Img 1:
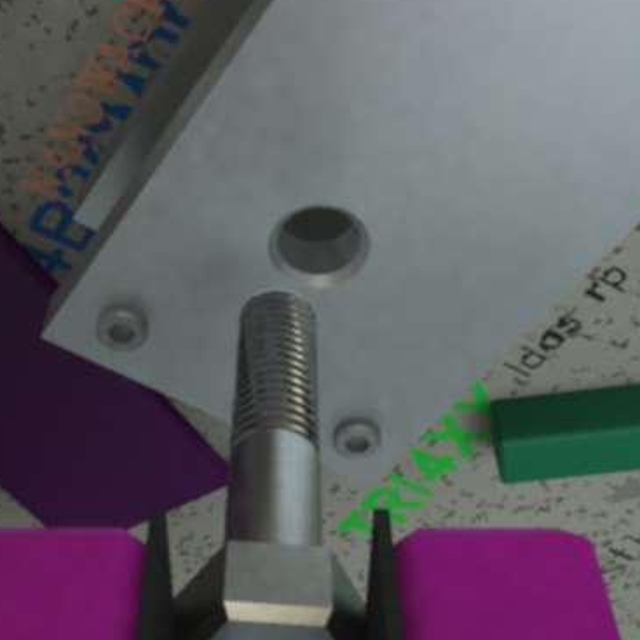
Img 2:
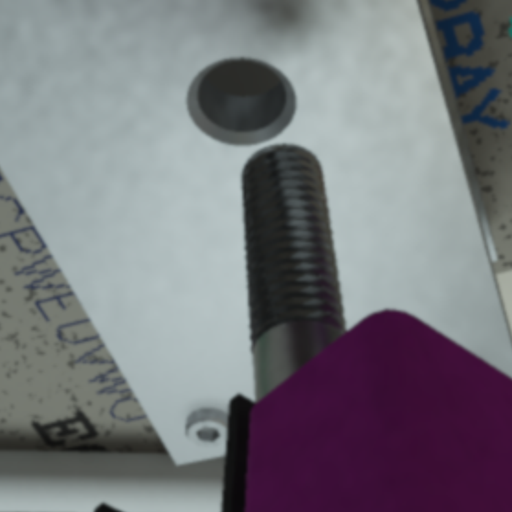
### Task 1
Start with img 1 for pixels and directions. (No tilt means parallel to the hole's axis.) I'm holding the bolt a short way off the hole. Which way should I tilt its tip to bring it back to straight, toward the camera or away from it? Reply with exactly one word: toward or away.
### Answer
toward
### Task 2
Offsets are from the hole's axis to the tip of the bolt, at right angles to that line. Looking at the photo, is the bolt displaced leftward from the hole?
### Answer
Yes
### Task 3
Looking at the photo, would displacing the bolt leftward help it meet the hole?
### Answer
No
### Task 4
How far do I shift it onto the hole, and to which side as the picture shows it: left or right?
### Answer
3.6 mm to the right
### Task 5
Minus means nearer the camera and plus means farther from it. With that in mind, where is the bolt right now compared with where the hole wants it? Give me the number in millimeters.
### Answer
-1.4 mm
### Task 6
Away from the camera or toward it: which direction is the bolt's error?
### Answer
Toward the camera.
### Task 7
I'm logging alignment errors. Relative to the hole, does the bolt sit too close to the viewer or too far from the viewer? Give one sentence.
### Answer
It sits too close to the viewer.
